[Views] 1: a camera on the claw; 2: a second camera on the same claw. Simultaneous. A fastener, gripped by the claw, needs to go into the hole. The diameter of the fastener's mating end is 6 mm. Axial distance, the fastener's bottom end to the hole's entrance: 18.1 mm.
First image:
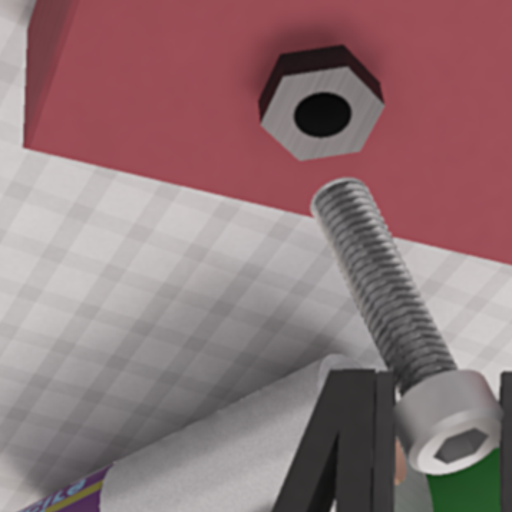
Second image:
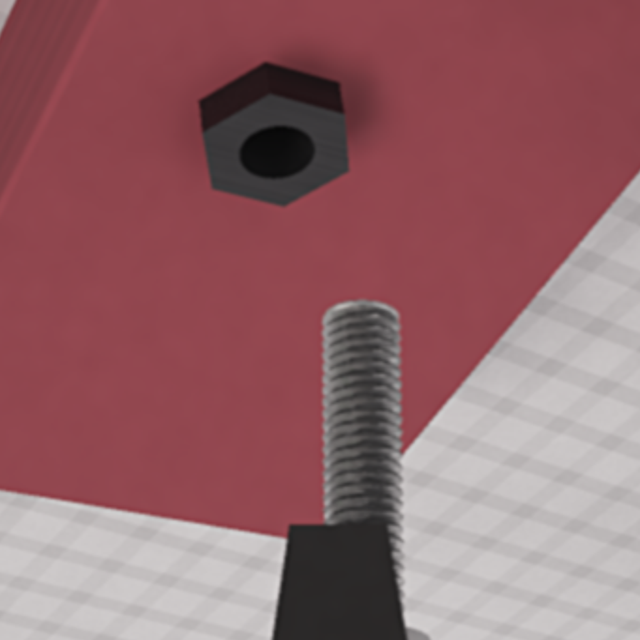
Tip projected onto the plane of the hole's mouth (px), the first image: (319, 80)
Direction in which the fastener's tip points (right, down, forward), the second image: [0.00, -0.90, 0.44]
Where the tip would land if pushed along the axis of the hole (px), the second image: (334, 147)
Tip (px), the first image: (338, 197)
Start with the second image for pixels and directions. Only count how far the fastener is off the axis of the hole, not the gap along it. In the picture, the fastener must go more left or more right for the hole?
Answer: More left
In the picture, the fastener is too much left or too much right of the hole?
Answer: Too much right
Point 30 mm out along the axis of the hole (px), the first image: (355, 320)
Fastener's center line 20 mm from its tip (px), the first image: (415, 355)
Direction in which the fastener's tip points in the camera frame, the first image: [-0.39, -0.78, 0.49]
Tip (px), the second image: (361, 315)
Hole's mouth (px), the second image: (277, 152)
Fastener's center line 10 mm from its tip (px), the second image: (362, 436)
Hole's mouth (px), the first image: (322, 115)
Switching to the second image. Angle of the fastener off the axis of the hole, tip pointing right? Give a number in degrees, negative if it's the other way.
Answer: 7.4
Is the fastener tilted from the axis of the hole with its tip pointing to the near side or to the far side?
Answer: Near side
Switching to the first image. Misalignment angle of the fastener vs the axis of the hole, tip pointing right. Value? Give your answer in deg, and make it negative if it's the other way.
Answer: -13.4
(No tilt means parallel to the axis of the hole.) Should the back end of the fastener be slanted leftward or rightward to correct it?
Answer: It should be slanted leftward.
